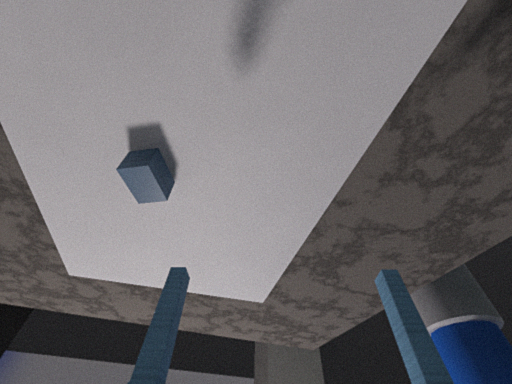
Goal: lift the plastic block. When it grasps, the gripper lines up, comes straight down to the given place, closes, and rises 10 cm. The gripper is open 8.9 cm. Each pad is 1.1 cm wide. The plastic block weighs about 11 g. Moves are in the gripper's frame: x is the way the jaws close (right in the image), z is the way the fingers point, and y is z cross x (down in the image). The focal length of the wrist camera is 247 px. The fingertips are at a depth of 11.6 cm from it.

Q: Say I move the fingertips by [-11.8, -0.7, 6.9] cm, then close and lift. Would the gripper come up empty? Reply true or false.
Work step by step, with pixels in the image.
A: Open fingertips: [35, 171] and [166, 172]
Their height above the table: 1.0 cm
Way in: clear.
The fingers overlap it by 1.0 cm from their tips.
Width at the pads: 2.0 cm
Once gripped, the pads press on it head-on.
Weight: about 11 g
Center of mass: [148, 176], 0.3 cm horizontally from the middle of where it's gripped
The pads can hold that.
Answer: false

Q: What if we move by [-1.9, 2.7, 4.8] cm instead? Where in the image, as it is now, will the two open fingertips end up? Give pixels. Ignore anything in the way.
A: [183, 230] and [312, 231]

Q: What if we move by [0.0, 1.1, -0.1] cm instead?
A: [192, 285] and [371, 287]

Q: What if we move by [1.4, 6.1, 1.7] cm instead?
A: [230, 296] and [360, 298]

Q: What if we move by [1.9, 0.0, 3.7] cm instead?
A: [233, 215] and [387, 216]

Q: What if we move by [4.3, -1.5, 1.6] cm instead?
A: [279, 227] and [469, 228]

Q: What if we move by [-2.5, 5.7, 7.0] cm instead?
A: [190, 232] and [296, 232]

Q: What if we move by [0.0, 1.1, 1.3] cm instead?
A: [197, 261] and [362, 263]
